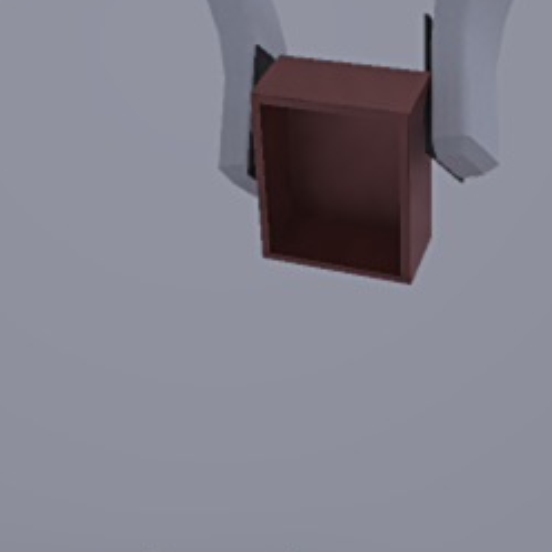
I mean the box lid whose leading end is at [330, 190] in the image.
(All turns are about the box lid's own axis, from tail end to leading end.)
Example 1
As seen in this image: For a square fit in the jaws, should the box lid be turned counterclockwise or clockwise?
Counterclockwise

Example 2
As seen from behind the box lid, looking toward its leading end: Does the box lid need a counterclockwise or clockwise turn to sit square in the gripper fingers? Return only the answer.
Clockwise

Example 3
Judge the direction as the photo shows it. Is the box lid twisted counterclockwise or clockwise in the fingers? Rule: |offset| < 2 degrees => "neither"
Clockwise
